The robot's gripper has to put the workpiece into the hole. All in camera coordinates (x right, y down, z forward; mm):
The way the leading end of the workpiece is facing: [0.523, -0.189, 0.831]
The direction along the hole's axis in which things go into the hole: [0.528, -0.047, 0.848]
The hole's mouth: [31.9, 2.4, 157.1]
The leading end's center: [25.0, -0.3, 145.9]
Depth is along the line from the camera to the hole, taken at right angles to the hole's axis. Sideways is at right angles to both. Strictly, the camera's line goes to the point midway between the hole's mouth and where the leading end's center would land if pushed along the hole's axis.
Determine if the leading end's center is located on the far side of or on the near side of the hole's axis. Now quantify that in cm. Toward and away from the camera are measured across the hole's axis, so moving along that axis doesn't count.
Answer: 0.1 cm to the near side
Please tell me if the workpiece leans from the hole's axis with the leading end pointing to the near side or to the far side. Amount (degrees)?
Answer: 1° to the near side
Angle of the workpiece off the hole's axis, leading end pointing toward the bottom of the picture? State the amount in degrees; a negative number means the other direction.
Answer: -8
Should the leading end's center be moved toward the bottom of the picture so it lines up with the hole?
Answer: Yes
